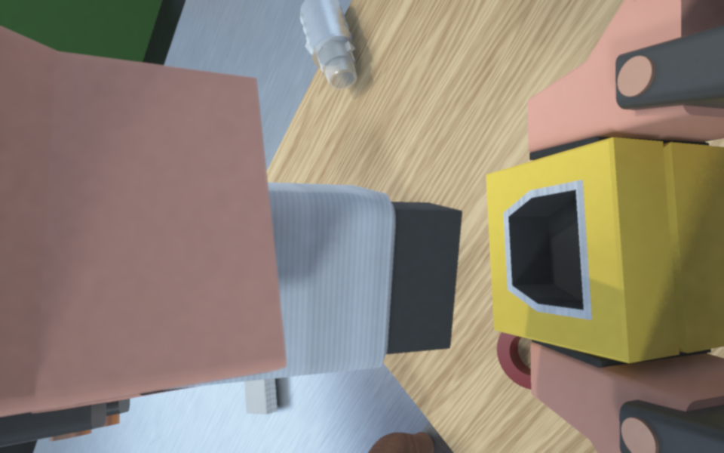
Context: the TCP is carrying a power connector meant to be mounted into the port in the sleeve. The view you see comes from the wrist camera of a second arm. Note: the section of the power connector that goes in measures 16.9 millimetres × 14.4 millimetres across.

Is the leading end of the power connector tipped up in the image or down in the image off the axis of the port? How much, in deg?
1 deg down
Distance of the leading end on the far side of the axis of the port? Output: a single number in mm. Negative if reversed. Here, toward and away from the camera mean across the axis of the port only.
-2
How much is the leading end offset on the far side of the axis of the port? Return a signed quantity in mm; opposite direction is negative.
-2
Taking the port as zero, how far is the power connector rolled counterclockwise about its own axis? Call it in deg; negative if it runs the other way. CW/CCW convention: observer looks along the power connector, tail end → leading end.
-13
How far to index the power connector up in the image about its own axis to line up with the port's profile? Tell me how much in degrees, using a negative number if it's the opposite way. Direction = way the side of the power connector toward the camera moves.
13
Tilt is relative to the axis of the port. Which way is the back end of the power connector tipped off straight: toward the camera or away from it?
The back end is tipped away from the camera.
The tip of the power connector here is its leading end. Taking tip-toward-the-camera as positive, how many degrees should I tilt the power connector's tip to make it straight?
-3 degrees
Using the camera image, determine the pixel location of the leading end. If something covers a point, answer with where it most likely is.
(430, 266)
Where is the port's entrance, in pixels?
(541, 250)
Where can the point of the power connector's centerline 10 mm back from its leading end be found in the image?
(359, 268)
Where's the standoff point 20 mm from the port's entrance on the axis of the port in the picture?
(430, 254)
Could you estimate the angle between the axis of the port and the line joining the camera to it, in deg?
46
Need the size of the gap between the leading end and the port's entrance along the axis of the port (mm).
21
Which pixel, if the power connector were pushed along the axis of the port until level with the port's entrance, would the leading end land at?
(554, 260)
